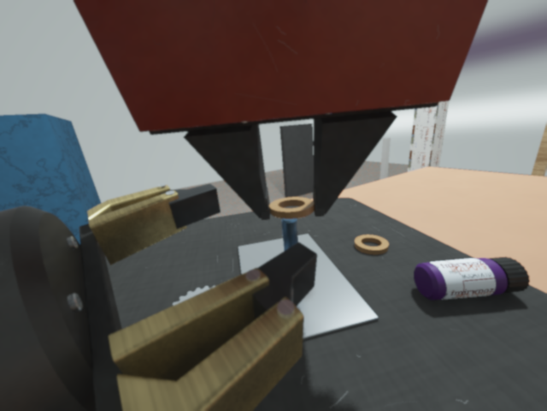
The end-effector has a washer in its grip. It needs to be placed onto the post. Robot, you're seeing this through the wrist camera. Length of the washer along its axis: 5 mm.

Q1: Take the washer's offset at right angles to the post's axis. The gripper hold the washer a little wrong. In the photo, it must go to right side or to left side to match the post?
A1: Left side
